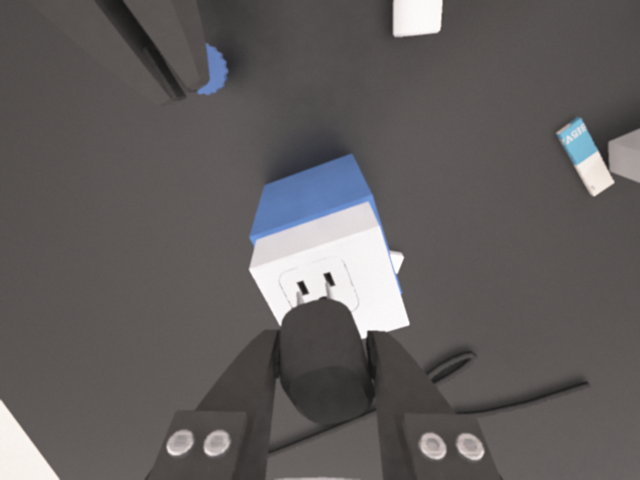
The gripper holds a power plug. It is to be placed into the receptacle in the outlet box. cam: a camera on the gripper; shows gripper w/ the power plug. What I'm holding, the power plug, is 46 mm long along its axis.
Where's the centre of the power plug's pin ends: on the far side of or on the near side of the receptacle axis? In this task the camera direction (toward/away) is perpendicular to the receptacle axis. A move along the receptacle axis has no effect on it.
Near side
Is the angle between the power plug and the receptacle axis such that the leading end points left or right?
Left
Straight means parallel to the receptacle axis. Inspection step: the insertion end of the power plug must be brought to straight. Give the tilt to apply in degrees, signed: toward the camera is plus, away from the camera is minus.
-4°
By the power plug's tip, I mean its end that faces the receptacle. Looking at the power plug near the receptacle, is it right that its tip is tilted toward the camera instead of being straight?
Yes
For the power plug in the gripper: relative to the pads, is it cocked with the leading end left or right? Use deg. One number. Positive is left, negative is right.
+6
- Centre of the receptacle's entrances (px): (319, 292)
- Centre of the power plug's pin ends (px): (318, 299)
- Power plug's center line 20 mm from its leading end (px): (322, 335)
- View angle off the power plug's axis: 43°
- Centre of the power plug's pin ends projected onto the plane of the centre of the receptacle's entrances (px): (317, 286)
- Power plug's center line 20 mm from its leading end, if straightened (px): (320, 333)
